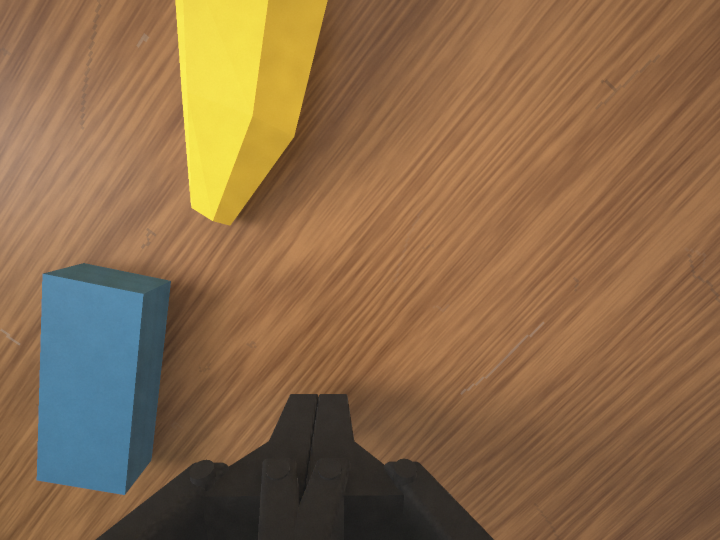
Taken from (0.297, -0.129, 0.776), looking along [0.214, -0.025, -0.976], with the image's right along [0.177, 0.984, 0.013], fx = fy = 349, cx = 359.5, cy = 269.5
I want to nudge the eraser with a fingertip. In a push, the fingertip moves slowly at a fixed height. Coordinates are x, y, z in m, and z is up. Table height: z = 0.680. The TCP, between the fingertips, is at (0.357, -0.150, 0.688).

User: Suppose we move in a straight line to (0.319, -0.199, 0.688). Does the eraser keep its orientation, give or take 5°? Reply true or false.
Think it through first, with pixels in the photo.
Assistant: The push goes from (319, 419) to (106, 326).
In the photo, it goes mostly left.
The center of mass is at (104, 379). Projected to the push's height, it's at (99, 383).
The push's line passes above the center of mass.
Pushing left, above the center of mass, turns it counterclockwise.
Answer: false

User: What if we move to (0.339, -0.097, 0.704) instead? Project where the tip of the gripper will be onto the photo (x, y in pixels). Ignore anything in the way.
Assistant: (528, 356)

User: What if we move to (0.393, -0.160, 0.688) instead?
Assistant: (309, 527)
